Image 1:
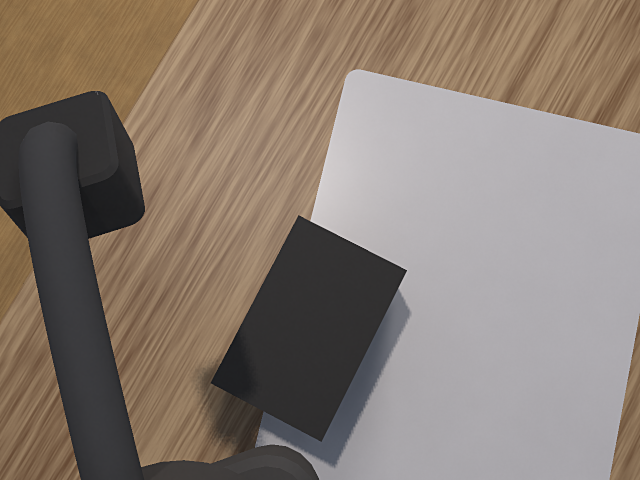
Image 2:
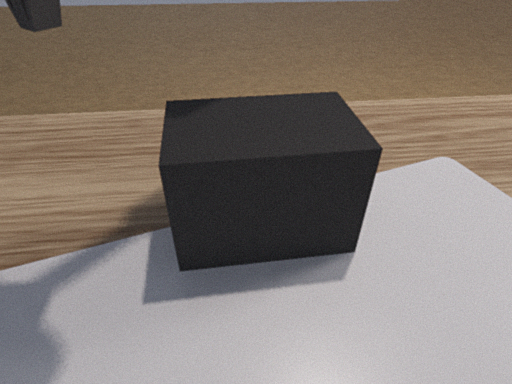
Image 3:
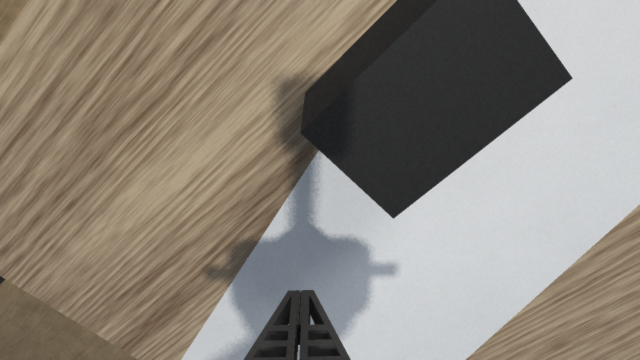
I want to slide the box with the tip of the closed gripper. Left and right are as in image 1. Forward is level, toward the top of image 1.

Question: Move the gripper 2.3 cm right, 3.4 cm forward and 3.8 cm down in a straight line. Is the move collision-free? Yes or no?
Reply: Yes
